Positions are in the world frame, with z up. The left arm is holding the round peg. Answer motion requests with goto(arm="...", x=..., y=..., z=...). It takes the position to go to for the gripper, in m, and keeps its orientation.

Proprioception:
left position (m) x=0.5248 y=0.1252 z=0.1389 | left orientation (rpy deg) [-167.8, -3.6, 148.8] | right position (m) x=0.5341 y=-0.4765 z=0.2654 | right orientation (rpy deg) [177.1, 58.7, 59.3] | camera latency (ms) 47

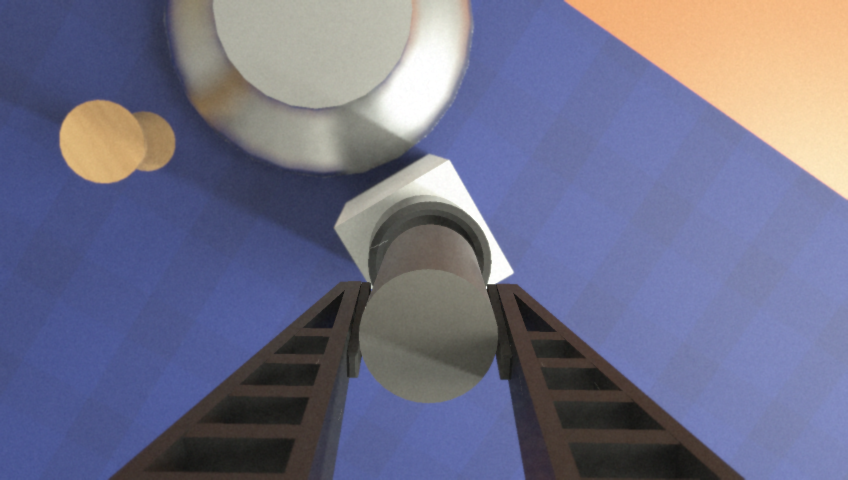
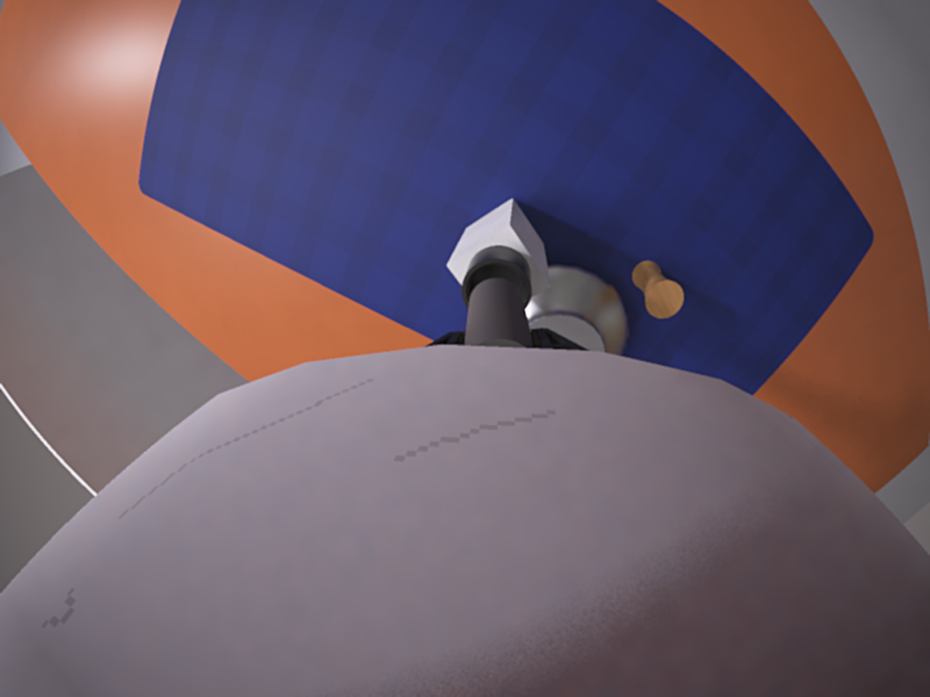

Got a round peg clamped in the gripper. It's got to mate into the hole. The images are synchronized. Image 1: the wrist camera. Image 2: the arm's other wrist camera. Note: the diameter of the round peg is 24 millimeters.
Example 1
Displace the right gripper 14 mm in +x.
goto(arm="right", x=0.5481, y=-0.4765, z=0.2654)
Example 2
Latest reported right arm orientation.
[177.1, 58.7, 59.3]
